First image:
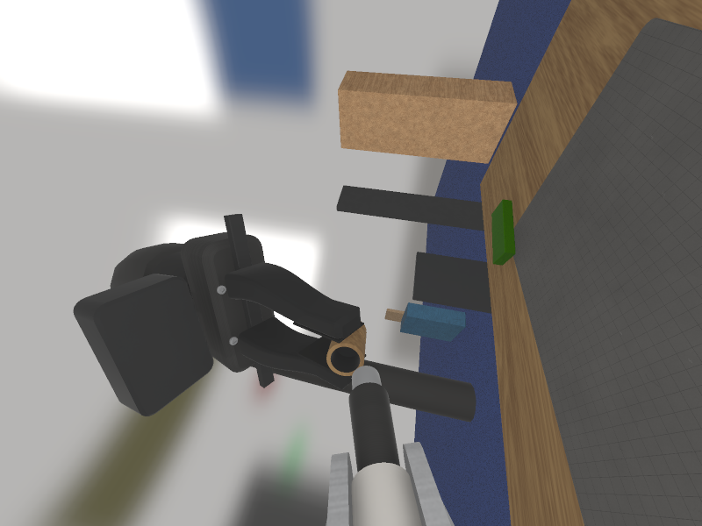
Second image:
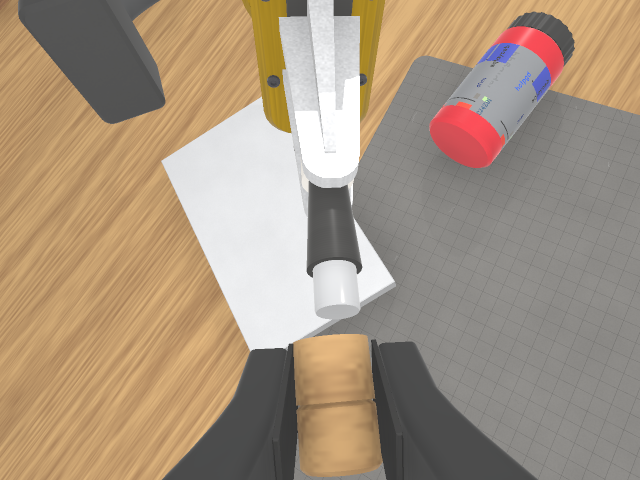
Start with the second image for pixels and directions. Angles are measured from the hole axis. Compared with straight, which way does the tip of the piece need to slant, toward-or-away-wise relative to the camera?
Away from the camera

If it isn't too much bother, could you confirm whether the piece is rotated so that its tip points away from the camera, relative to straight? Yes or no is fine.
No

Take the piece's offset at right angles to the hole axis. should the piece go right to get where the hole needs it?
no

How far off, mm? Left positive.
-2.3 mm

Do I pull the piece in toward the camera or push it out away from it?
Pull it in toward the camera, 8.6 mm.

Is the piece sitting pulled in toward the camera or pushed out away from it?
Pushed out away from the camera, 8.6 mm.
